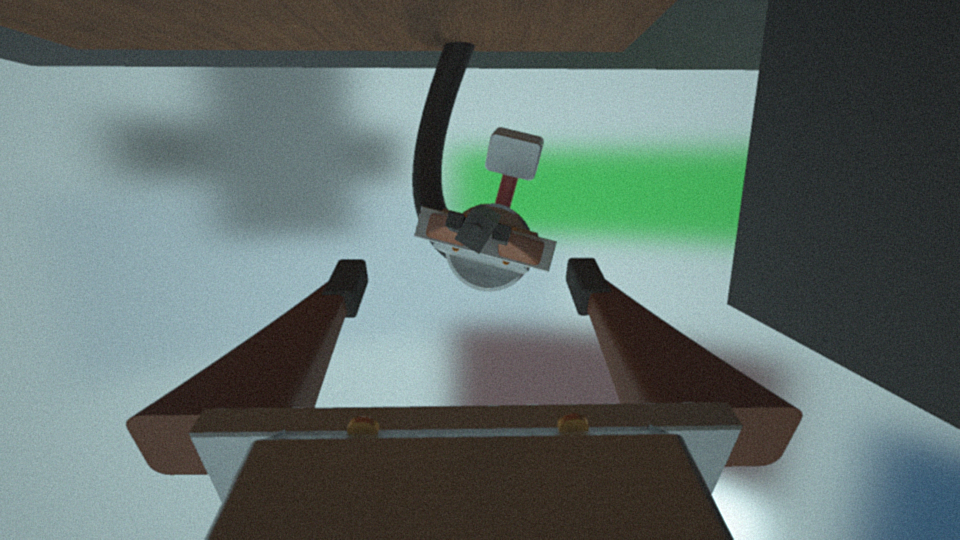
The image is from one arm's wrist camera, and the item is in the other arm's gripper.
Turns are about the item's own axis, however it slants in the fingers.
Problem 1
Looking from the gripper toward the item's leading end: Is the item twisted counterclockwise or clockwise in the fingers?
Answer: counterclockwise
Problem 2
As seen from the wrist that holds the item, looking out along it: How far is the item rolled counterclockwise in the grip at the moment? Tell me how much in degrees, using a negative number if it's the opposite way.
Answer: 17
